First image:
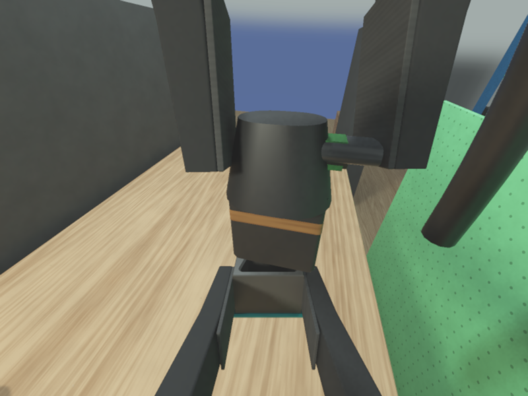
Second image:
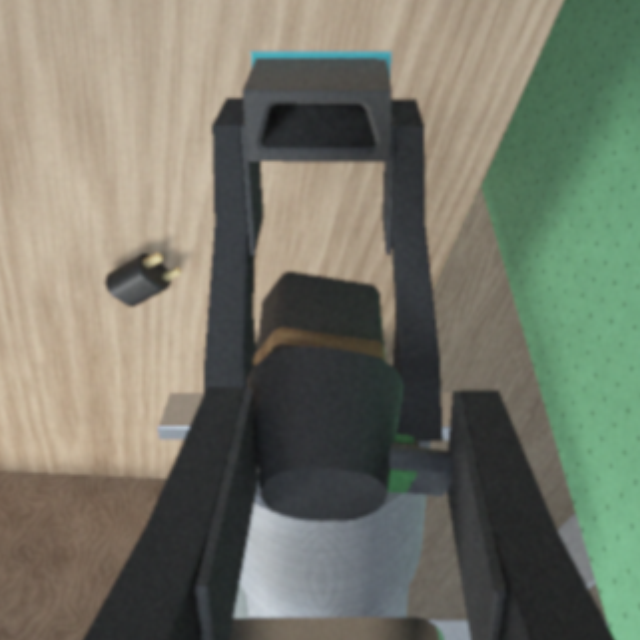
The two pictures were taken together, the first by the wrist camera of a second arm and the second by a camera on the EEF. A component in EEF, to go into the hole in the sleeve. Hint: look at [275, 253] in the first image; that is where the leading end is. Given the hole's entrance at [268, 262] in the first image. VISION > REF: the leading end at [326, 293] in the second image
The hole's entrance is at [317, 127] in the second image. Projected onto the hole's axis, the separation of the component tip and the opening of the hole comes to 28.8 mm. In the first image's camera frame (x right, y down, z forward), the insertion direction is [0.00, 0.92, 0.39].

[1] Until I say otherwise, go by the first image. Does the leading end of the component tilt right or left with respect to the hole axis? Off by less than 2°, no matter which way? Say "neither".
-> neither
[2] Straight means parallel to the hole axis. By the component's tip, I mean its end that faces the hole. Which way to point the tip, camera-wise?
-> Toward the camera.
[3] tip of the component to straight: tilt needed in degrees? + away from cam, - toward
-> -8.6°
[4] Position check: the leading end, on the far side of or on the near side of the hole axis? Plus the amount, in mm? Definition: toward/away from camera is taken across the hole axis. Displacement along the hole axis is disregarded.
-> near side, 29.2 mm
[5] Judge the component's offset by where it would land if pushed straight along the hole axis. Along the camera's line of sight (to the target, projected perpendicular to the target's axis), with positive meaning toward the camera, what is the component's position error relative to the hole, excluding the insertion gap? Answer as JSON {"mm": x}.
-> {"mm": 29.2}
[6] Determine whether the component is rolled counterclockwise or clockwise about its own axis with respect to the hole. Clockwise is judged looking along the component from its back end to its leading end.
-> clockwise
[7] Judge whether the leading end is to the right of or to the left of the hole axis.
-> right
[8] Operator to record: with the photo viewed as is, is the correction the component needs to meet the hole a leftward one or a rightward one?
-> Leftward
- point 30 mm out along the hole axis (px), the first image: [268, 213]
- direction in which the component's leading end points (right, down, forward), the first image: [-0.02, 0.85, 0.53]
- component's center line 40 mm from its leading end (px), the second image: [324, 456]
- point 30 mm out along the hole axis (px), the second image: [312, 184]
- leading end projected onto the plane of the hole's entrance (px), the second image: [329, 227]
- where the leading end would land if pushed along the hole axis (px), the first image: [274, 309]
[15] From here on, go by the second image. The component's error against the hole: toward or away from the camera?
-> Away
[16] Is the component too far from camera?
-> Yes
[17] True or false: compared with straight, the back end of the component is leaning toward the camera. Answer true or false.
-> false
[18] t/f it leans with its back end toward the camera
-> false
